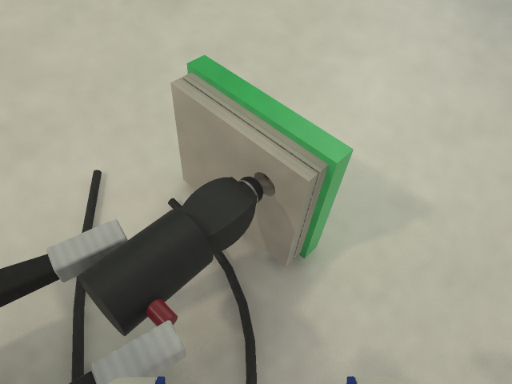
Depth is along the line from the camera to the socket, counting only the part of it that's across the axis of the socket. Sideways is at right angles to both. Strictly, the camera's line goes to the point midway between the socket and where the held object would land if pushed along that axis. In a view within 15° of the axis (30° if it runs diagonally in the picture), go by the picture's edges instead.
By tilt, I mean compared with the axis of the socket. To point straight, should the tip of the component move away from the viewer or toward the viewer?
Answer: toward
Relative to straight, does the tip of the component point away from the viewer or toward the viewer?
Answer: away
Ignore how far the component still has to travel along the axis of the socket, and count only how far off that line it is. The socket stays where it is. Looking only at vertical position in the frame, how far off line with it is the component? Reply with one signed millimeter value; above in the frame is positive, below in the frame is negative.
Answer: +2 mm
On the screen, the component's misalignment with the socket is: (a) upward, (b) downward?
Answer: (a) upward
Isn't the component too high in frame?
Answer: Yes
